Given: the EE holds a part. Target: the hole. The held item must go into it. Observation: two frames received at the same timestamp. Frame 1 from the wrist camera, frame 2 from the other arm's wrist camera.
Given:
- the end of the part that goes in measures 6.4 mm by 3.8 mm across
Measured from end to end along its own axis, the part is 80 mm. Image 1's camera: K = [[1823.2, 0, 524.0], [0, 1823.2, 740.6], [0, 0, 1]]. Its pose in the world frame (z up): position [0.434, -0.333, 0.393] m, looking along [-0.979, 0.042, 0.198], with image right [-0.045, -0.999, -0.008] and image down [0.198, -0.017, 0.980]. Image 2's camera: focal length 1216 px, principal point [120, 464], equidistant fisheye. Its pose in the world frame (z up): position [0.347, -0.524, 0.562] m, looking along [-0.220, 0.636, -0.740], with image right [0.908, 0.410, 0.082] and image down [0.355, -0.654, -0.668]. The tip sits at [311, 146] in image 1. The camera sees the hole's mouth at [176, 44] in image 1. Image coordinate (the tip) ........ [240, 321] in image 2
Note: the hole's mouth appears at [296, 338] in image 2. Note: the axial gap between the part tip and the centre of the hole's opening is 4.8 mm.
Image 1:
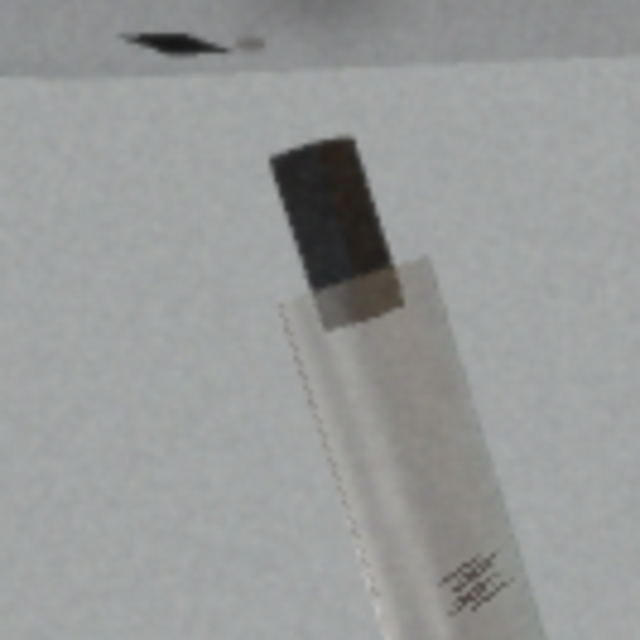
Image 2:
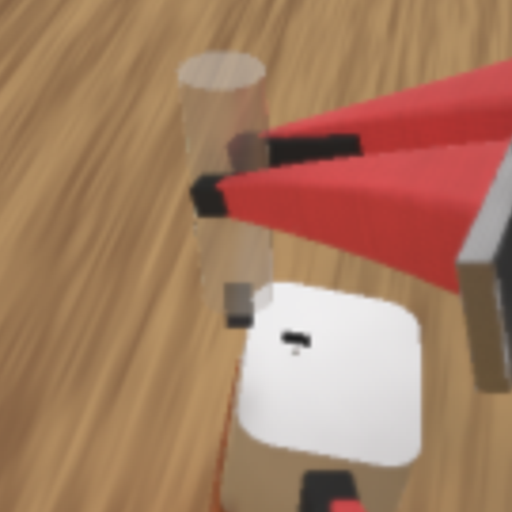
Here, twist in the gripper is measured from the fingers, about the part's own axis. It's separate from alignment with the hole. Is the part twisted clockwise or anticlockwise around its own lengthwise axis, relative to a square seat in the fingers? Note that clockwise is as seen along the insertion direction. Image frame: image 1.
anticlockwise

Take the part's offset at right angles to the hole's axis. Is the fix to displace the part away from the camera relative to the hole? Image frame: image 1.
No

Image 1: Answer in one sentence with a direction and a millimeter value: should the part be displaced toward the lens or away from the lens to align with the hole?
It should be displaced 11.4 mm toward the lens.

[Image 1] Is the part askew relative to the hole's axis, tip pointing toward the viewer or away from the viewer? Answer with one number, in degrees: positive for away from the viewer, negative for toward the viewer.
-2

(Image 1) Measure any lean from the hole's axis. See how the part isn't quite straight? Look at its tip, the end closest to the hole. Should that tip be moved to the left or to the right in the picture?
Right

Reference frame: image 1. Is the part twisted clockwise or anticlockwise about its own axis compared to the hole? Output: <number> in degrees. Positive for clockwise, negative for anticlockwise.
-5

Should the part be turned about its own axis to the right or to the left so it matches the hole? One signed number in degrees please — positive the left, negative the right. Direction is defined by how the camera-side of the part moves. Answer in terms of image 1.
-5

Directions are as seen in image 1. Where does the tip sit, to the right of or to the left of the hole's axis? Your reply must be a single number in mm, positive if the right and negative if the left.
+9.0
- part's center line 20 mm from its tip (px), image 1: [396, 415]
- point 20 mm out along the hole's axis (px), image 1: [185, 360]
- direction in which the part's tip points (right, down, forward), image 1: [-0.29, -0.92, -0.26]
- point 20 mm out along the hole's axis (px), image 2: [312, 273]
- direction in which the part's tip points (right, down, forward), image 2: [0.12, 0.47, 0.87]
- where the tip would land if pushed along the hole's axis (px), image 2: [237, 336]
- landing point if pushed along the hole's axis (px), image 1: [310, 76]

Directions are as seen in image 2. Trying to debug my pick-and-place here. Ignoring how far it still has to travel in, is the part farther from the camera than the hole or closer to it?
Closer

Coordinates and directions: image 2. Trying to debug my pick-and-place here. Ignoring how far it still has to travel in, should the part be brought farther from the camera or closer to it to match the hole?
Farther
